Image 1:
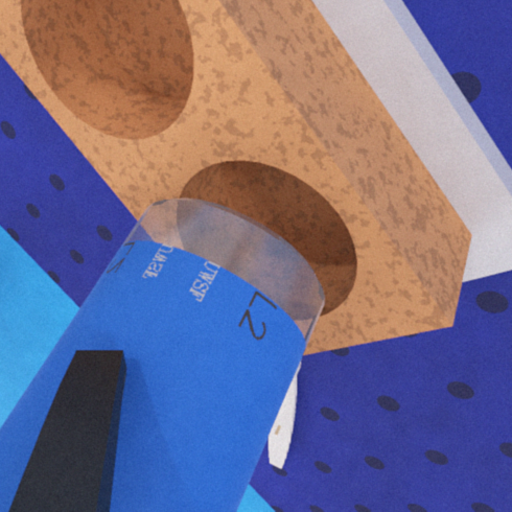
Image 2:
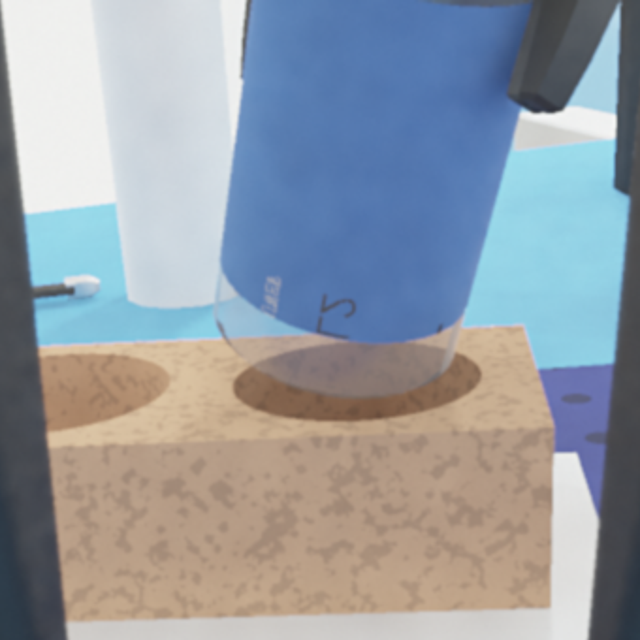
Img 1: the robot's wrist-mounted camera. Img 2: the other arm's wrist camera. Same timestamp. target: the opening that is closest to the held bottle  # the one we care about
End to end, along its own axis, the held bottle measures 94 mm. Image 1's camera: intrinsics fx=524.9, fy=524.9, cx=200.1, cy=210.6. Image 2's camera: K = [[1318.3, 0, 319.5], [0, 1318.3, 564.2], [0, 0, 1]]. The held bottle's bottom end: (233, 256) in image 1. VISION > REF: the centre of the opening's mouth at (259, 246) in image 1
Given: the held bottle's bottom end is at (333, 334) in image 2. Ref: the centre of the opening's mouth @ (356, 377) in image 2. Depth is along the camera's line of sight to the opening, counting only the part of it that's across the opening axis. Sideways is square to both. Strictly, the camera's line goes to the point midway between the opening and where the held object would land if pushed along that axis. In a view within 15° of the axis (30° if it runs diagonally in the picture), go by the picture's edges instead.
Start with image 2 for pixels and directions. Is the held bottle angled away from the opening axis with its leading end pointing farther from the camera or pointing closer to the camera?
farther
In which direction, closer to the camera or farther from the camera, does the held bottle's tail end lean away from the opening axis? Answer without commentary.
closer
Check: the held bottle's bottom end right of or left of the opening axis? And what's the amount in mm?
left, 4 mm
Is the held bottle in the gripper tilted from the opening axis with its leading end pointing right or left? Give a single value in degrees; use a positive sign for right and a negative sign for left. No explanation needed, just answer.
-13
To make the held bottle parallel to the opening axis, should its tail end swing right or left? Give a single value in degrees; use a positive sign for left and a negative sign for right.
13
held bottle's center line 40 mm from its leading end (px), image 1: (138, 430)
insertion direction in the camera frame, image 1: [0.48, -0.54, 0.69]
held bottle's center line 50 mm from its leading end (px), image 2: (389, 53)
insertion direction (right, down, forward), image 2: [0.06, 0.89, 0.44]
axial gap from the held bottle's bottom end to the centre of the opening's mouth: 8 mm
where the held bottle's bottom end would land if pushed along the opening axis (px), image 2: (335, 379)
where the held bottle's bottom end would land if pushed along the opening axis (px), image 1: (249, 234)
